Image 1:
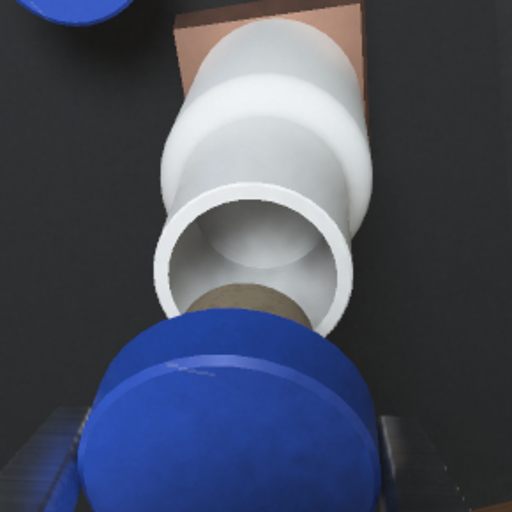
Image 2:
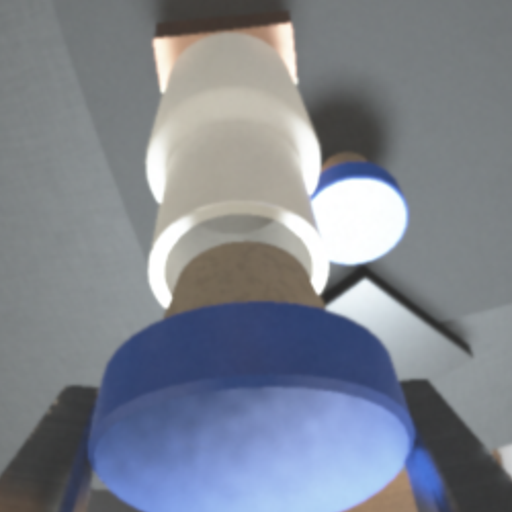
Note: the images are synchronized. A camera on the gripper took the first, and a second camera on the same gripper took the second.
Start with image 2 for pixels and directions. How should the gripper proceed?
Shift the held piece 0.7 mm to the left and 6.0 mm further from the camera. Then slide it straight in.
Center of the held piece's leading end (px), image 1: [245, 345]
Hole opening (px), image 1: [252, 280]
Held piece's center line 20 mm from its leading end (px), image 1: [236, 414]
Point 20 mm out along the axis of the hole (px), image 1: [244, 338]
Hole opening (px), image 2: [238, 275]
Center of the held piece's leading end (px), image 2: [243, 294]
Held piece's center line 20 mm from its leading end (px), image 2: [248, 380]
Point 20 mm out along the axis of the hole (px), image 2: [242, 347]
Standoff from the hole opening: 12.3 mm
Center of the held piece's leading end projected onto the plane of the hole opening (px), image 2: [241, 252]
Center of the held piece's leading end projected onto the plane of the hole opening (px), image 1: [250, 310]
